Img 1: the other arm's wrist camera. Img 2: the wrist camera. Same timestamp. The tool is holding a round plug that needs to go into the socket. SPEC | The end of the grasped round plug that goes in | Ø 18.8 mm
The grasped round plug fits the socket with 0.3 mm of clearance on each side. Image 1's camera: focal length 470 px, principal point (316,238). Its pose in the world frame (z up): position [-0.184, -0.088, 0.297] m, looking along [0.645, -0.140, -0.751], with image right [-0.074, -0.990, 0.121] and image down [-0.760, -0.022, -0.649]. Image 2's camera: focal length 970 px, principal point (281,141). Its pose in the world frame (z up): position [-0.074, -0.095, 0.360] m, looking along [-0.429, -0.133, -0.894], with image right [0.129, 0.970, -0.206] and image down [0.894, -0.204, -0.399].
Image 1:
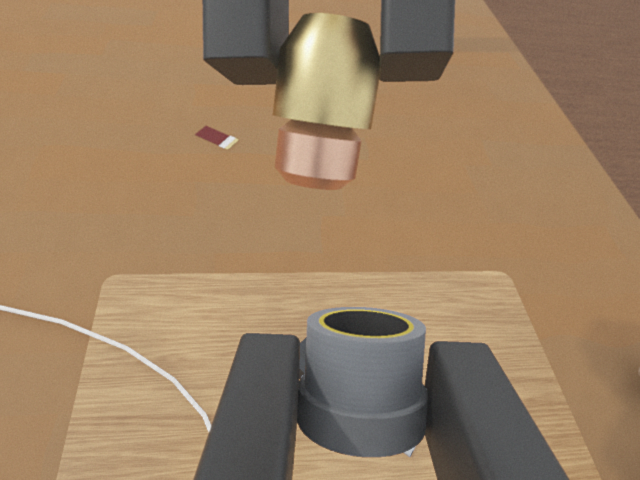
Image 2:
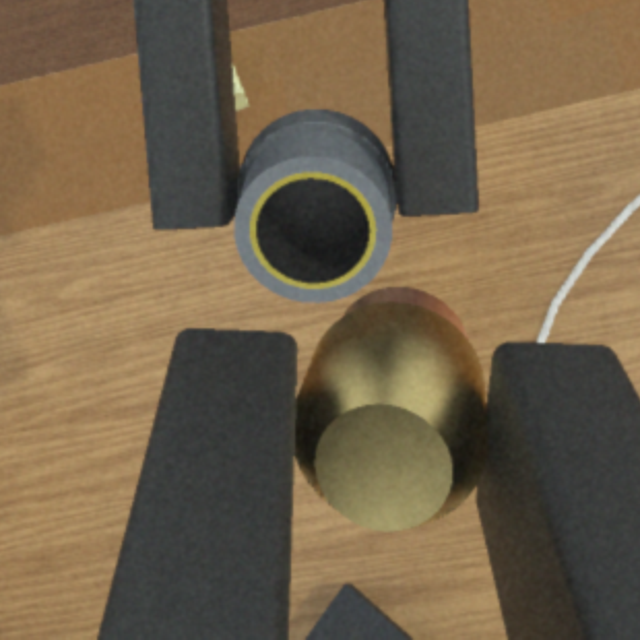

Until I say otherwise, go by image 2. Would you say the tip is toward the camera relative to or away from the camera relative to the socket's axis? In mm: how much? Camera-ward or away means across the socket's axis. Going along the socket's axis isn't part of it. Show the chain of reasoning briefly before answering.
Image 2: tip at (401,344), socket at (312,231)
Image 1: tip at (313,183), socket at (365,322)
Let g be the gap along the axis, d the offset away from image 2's camera, and s the offset to the right in image 2
s ≈ 13.5 mm
In image 2 it looks 14.5 mm out along the axis: 0.4 g + 0.91 d - 0.09 s = 14.5
In image 1 it looks 30.7 mm out along the axis: 0.96 g + 0.29 d - 0.01 s = 30.7
Solving: g = 31.0 mm, d = 3.6 mm
Answer: 3.6 mm away
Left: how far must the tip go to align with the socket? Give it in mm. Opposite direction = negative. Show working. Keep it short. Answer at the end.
Tip at (401,344), socket at (312,231)
Gap along the axis ≈ 31.1 mm
Pushed straight in, it lands at (392,252)
Its miss has a component of 79.7 px right
Scale that way ≈ 5.88 px/mm
Offset = 79.7 / 5.88 = 13.6 mm
Answer: 13.6
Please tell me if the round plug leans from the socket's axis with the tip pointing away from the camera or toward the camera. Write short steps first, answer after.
Tip at (401,344)
30 mm back along its center line: (386,446)
If it were straight, that would be at (415,481)
The difference has a component of 32.3 px toward the camera
At about 7.7 px/mm, that's 32.3 / 7.7 = 4.2 mm
Its rear end leans asin(4.2 / 30) = 8° that way, so its tip points away from the camera
Answer: Away
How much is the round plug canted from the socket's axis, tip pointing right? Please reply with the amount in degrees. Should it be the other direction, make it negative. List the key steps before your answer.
Tip at (401,344)
30 mm back along its center line: (386,446)
If it were straight, that would be at (415,481)
The difference has a component of 29.7 px left
At about 9.11 px/mm, that's 29.7 / 9.11 = 3.3 mm
Its rear end leans asin(3.3 / 30) = 6° that way, so its tip points right
Answer: 6
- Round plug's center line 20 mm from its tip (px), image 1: (325,94)
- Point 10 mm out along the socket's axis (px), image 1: (368,279)
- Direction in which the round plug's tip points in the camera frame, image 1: [-0.14, 0.95, 0.26]
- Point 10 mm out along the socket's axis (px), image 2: (310,256)
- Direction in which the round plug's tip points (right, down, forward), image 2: [0.18, -0.17, 0.97]
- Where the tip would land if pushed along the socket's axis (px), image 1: (308,314)
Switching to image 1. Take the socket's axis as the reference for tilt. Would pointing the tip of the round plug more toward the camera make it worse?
No
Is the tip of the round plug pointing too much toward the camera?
No
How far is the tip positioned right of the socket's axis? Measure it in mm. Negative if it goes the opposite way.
-13.5
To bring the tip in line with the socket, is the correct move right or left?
Right
